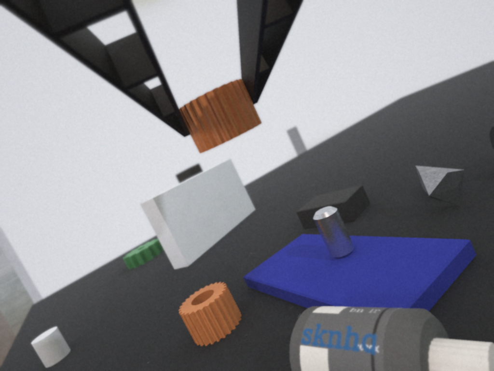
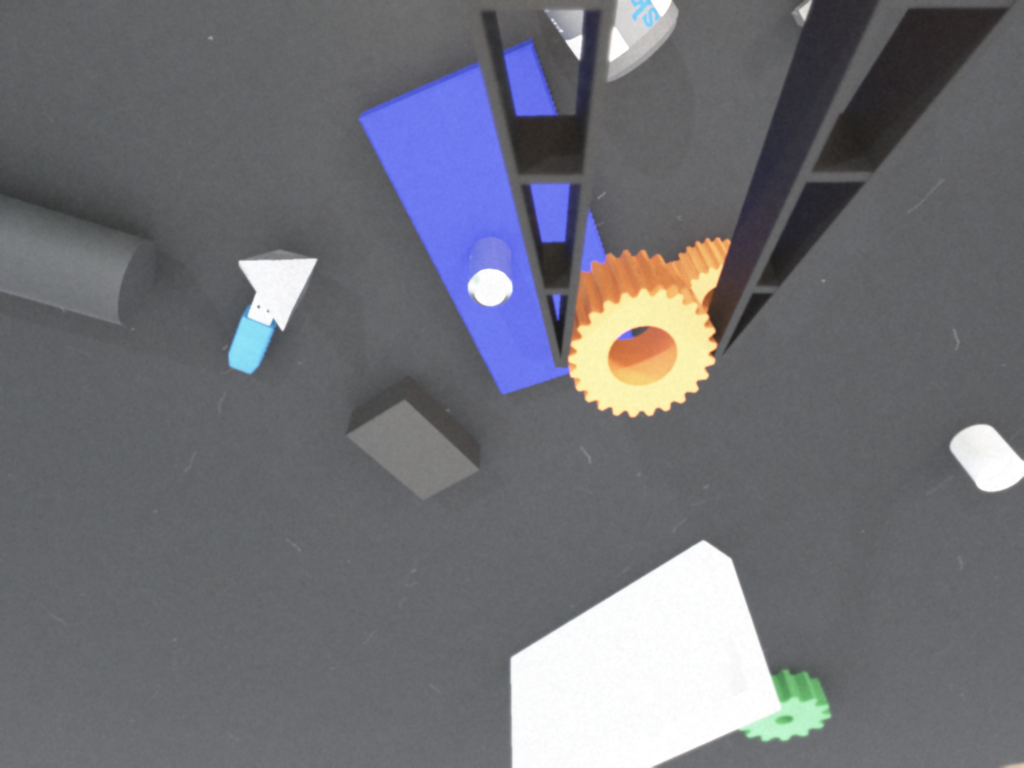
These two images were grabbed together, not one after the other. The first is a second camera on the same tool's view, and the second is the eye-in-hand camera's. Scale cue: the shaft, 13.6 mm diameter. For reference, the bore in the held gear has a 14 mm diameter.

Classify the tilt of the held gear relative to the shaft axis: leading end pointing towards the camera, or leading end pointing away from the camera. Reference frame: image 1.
Away
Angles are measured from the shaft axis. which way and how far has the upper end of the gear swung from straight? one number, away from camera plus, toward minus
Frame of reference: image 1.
-4.8°
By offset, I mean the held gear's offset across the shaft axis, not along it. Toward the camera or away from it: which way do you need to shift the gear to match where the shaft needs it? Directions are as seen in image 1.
Away
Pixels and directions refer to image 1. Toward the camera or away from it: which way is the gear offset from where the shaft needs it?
Toward
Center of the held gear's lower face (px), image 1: (230, 138)
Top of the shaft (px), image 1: (323, 210)
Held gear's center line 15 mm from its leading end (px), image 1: (214, 105)
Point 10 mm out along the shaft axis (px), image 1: (315, 193)
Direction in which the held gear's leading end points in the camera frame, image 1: [0.43, 0.88, 0.19]
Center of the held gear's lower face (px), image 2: (625, 312)
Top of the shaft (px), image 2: (490, 292)
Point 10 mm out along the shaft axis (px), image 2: (489, 309)
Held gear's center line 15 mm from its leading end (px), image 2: (638, 345)
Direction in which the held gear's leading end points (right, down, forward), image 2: [-0.03, -0.54, 0.84]
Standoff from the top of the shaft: 54 mm
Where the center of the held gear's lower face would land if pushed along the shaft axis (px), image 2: (597, 212)
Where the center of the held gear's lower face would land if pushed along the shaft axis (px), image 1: (284, 249)
